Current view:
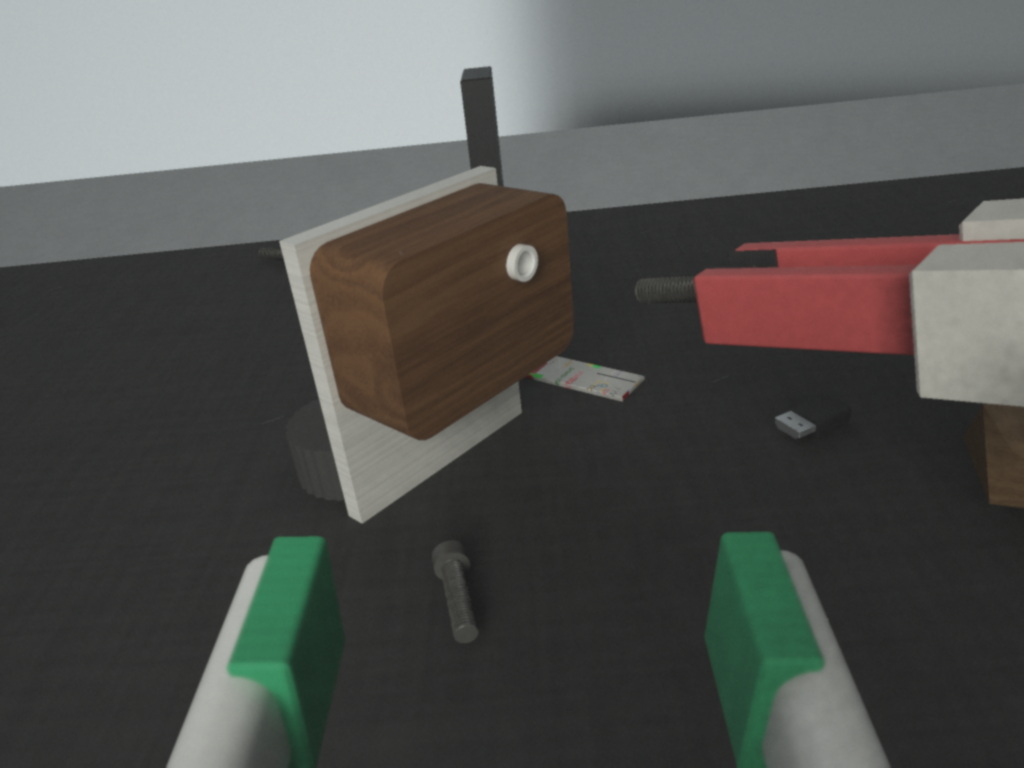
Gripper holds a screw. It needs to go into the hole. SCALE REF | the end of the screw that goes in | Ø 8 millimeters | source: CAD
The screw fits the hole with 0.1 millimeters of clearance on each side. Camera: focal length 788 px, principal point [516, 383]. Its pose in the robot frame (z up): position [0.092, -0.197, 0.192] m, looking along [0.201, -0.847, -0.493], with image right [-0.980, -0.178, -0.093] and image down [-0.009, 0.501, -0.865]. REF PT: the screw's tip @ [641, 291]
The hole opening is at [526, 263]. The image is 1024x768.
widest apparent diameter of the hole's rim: 24 px
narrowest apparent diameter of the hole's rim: 15 px
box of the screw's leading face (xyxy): [634, 278, 648, 303]
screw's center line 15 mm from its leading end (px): [683, 289]
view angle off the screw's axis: 55°
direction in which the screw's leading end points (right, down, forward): [-0.72, -0.05, 0.69]
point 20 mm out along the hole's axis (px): [571, 273]
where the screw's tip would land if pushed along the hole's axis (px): [524, 264]
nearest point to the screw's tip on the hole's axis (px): [643, 290]
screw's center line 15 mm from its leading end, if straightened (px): [684, 300]
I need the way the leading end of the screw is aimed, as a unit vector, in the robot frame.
[0.85, -0.48, -0.23]
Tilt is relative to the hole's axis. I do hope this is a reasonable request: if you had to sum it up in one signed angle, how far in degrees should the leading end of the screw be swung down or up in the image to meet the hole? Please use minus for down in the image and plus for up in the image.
+12°
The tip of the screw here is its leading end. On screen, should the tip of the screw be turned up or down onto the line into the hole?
up
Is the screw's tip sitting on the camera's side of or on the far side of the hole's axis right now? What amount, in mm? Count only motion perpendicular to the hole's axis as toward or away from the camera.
camera's side, 0.6 mm
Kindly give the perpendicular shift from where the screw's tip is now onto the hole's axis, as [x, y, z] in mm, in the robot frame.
[-0.4, -0.6, 0.1]
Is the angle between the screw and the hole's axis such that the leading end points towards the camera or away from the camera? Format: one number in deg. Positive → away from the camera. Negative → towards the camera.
5
